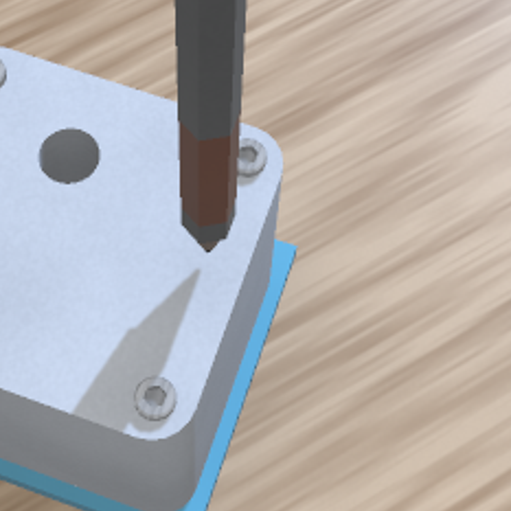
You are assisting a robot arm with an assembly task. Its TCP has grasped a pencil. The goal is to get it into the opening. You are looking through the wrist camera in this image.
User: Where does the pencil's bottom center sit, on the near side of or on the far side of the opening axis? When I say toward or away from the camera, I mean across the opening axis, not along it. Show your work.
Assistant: Bottom at x=207, y=250, opening at x=69, y=155
Gap along the axis ≈ 2.2 mm
Pushed straight in, it lands at x=207, y=256
Its miss has a component of 113.9 px to the near side
Scale that way ≈ 6.37 px/mm
Offset = 113.9 / 6.37 = 17.9 mm
So: Near side

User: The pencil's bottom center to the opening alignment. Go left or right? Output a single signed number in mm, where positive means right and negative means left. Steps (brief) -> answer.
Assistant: Bottom at x=207, y=250, opening at x=69, y=155
Gap along the axis ≈ 2.2 mm
Pushed straight in, it lands at x=207, y=256
Its miss has a component of 128.6 px right
Scale that way ≈ 6.96 px/mm
Offset = 128.6 / 6.96 = 18.5 mm
So: -18.5

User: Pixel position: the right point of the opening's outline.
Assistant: x=99, y=152

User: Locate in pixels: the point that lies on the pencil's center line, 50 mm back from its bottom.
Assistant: x=210, y=74
